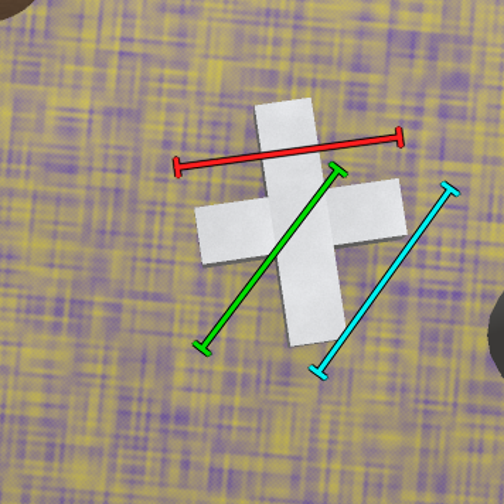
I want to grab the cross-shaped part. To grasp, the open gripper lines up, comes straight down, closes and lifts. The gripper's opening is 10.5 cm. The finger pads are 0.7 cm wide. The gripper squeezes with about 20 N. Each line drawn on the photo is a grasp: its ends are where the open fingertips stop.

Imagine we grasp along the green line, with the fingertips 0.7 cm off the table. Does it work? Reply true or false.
true
